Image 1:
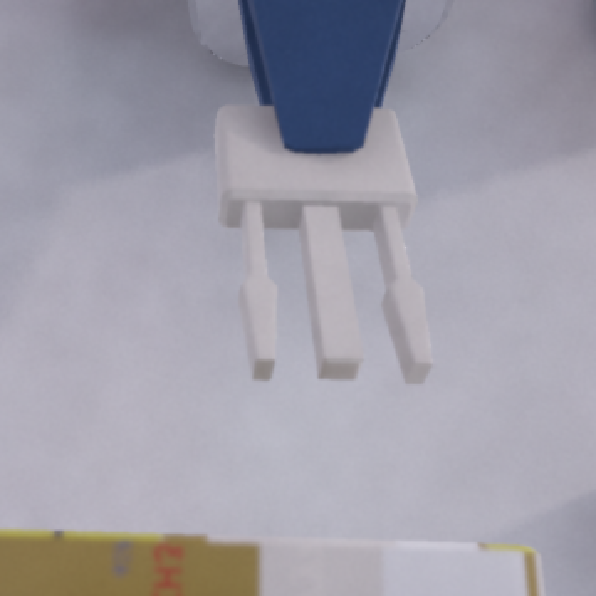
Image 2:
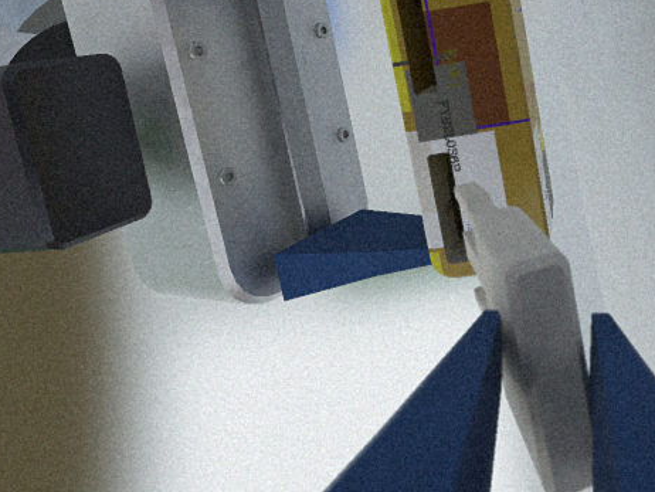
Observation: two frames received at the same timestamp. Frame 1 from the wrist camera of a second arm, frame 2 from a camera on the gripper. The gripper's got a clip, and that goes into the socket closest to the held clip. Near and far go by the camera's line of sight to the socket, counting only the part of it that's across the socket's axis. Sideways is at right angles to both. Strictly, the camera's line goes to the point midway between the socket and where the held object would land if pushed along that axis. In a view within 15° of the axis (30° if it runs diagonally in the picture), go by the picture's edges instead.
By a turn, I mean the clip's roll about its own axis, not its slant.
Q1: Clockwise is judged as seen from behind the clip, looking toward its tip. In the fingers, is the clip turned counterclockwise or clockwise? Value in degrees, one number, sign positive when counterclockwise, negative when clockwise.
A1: +11
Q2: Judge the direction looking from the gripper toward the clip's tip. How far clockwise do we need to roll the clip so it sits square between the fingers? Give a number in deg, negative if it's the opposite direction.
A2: +11
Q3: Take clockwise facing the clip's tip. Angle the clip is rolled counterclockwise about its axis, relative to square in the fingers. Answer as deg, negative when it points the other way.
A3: -11
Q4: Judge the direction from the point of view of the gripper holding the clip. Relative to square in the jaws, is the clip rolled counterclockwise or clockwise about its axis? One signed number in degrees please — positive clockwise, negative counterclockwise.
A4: -11
